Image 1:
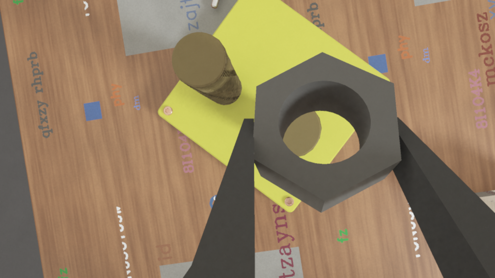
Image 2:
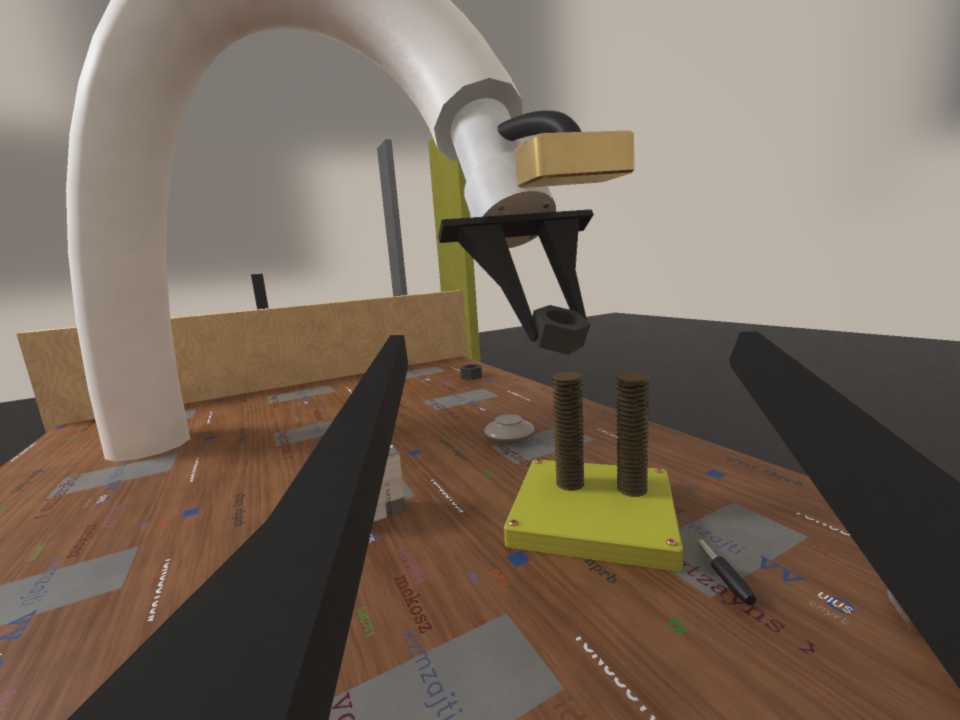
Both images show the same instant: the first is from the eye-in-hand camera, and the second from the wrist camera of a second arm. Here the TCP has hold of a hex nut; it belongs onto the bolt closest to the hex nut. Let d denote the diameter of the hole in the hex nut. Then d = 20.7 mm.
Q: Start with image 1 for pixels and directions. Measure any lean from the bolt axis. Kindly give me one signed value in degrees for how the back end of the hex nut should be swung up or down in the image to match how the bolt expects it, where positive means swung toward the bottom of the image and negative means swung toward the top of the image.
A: +21°
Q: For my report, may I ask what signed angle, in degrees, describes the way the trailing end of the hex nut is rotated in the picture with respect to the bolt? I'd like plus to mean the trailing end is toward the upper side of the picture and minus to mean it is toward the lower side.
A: +21°
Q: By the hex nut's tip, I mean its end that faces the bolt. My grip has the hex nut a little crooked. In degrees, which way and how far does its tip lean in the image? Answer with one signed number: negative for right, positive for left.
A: -6°
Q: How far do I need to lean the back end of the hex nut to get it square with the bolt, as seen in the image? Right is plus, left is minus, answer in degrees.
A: 6°
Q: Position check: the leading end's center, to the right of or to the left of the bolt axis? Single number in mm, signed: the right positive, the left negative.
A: 6
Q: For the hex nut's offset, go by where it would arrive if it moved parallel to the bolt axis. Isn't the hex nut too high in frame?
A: No
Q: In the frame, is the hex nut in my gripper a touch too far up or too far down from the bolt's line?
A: down
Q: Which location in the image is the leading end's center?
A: x=320, y=145
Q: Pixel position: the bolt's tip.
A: x=293, y=129
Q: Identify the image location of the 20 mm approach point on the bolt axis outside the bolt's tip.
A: x=298, y=128
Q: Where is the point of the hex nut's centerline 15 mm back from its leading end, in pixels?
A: x=323, y=123
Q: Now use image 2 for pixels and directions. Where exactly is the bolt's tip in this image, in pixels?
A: x=567, y=375
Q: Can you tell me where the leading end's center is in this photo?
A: x=555, y=340
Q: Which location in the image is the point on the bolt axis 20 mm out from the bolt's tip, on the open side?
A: x=566, y=345
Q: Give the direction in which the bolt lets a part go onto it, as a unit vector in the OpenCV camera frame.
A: [0.07, 0.97, 0.21]
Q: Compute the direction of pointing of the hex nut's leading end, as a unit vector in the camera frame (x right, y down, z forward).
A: [-0.16, 0.85, 0.50]
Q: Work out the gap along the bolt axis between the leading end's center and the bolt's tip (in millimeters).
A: 24 mm
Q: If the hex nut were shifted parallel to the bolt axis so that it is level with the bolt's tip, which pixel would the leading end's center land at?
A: x=556, y=375
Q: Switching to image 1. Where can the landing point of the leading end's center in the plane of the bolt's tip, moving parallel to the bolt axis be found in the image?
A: x=309, y=142
